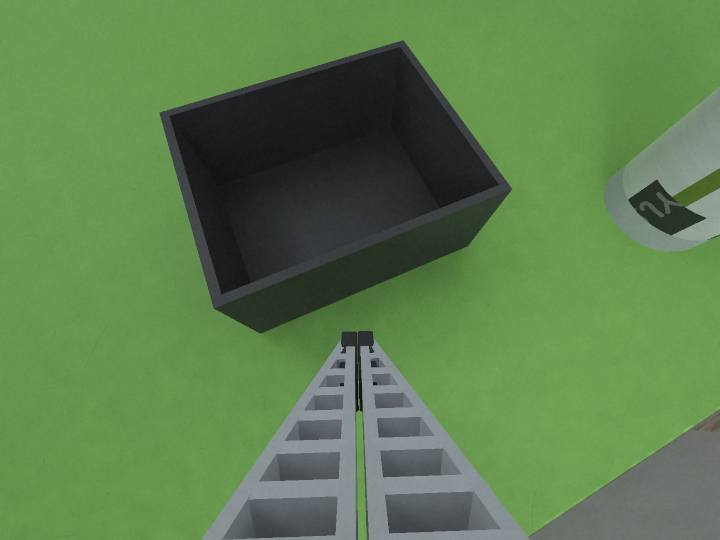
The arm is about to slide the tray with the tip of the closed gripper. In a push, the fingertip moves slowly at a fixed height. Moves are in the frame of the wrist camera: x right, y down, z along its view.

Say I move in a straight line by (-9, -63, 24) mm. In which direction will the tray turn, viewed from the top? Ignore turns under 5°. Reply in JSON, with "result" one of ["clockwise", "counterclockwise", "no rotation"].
{"result": "no rotation"}

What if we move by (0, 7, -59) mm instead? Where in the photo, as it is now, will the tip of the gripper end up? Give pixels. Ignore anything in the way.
(354, 460)

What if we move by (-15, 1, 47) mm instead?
(329, 324)

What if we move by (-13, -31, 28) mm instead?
(329, 262)
